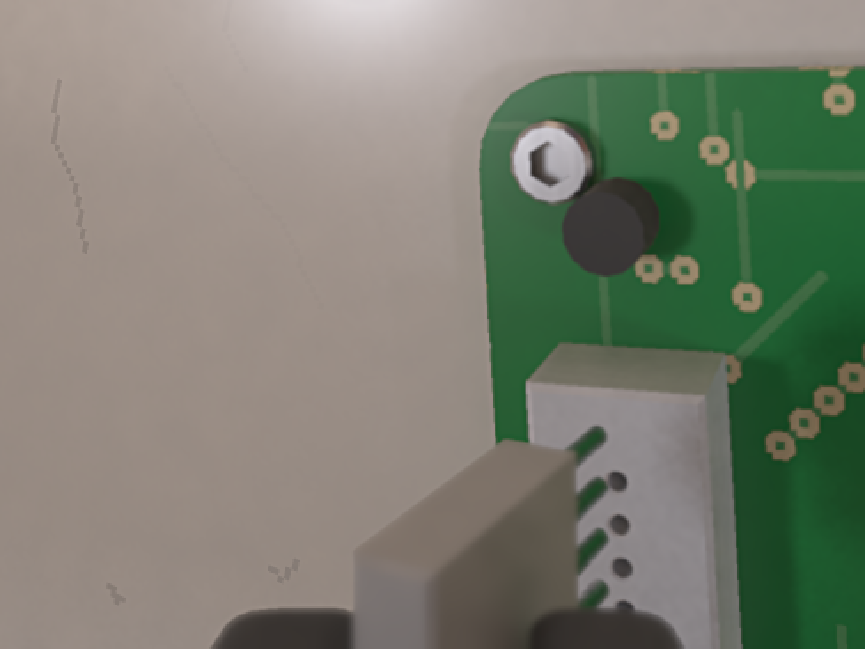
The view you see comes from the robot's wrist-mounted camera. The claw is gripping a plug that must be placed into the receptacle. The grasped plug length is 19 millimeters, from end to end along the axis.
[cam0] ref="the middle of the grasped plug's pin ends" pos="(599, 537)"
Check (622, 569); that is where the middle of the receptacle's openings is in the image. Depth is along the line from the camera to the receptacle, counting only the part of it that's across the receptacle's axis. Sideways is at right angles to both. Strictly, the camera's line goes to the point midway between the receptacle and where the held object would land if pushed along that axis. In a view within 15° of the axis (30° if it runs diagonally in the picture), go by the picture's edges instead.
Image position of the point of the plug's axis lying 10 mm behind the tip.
(508, 634)
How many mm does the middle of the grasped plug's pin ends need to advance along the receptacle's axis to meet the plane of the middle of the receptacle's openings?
10 mm
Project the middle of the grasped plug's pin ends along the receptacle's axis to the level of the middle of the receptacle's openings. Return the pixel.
(642, 456)
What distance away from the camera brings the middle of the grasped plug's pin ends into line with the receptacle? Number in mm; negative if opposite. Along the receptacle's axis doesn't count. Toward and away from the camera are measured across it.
+7
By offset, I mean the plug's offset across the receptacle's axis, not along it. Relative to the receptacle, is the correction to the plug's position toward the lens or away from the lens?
Away from the lens
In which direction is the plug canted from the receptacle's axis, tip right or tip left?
Right
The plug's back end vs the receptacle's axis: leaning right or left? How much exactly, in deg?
8.2° left
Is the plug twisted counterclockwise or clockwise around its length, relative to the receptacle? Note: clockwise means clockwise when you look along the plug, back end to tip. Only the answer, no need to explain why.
Clockwise
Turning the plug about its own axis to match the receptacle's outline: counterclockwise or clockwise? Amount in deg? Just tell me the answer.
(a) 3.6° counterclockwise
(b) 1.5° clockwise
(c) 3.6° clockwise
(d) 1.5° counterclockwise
d
